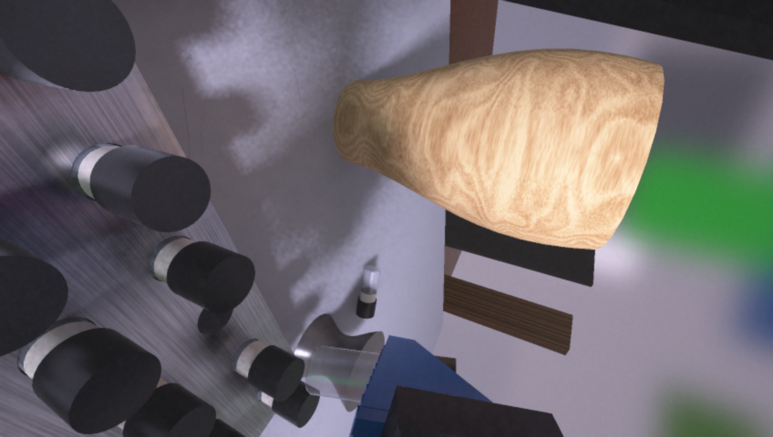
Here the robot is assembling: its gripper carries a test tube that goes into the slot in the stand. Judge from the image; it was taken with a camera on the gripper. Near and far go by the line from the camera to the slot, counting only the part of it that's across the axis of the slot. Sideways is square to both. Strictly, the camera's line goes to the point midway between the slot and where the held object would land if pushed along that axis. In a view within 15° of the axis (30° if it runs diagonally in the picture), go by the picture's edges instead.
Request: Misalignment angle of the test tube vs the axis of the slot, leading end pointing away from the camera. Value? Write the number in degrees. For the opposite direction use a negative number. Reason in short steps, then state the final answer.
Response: If it were straight, the test tube would be seen about 65° from end-on
It's seen about 70° from end-on
Its tail end leans 70 - 65 = 5° farther from the camera, so its leading end points closer to the camera
Answer: -5

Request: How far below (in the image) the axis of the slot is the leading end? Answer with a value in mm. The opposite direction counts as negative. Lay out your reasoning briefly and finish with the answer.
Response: Leading end at x=313, y=368, slot at x=216, y=315
Gap along the axis ≈ 44.6 mm
Pushed straight in, it lands at x=214, y=318
Its miss has a component of 3.4 px down in the image
Scale that way ≈ 3.13 px/mm
Offset = 3.4 / 3.13 = 1.1 mm
Answer: 1.1

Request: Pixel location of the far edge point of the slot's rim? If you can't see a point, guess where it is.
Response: x=228, y=321

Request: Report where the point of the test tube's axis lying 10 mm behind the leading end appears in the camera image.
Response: x=344, y=373

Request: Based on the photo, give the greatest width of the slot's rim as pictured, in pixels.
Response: 46

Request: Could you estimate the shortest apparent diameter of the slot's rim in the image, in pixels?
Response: 27

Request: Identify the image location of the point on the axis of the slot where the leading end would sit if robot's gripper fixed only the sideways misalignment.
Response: x=315, y=365
